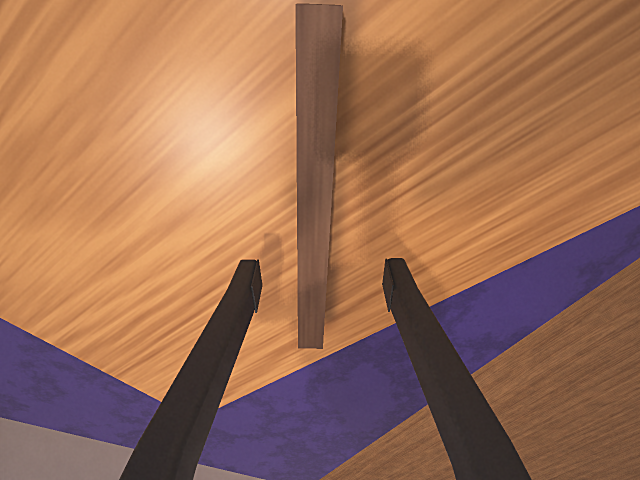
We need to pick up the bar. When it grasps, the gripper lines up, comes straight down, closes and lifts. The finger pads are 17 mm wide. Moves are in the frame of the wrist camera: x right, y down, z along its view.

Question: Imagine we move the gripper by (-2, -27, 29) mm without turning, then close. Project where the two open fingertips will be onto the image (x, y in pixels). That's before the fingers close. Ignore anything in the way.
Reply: (266, 221) and (371, 220)

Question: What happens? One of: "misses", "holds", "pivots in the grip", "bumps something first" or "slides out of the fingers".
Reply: holds
